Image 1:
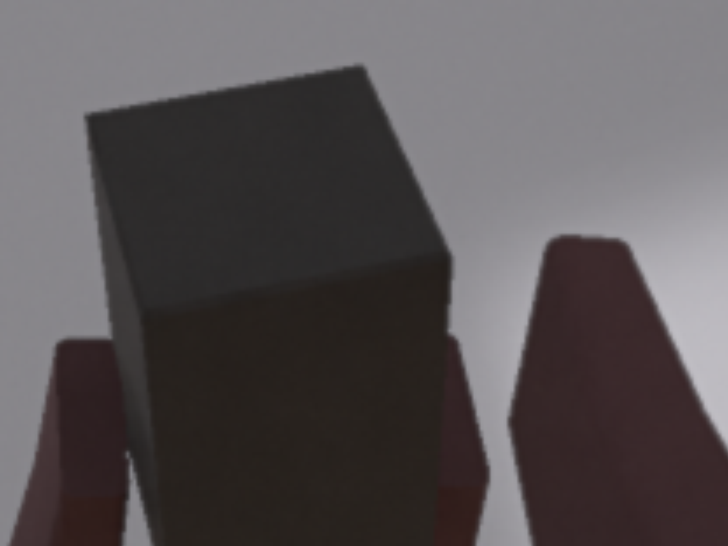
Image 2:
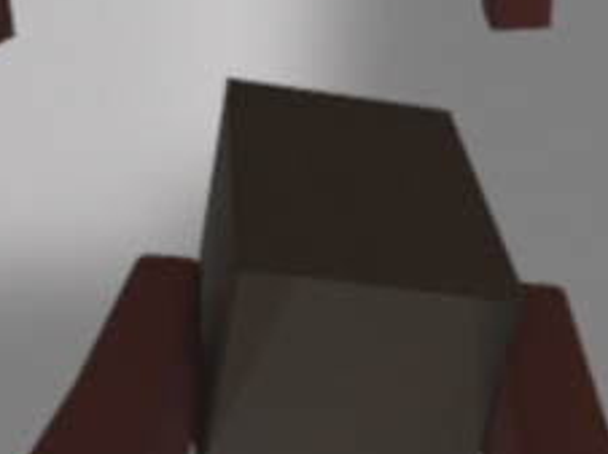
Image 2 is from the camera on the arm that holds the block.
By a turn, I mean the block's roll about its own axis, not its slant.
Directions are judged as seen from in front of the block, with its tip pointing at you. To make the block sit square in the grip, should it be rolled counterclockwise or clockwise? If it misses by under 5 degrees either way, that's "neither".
clockwise
